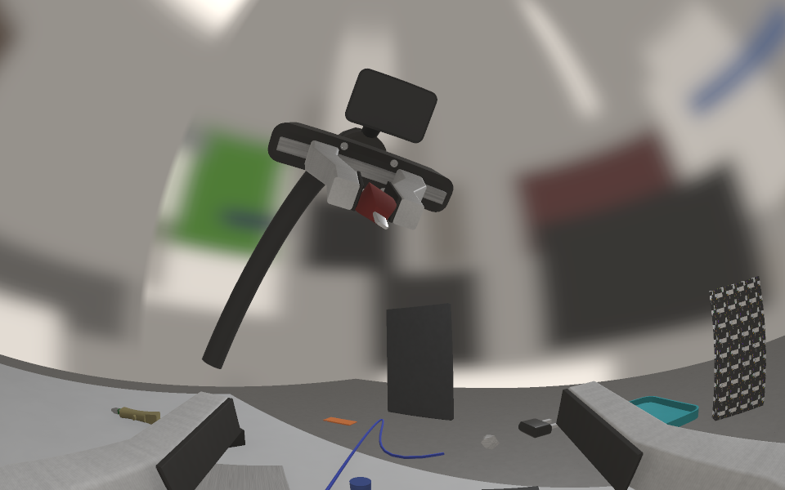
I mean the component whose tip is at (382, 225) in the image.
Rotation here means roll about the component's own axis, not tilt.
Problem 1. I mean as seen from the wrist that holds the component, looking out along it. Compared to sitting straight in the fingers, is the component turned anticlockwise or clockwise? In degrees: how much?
Anticlockwise, 15.1°

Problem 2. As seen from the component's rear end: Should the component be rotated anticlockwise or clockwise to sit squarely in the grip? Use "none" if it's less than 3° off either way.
Clockwise
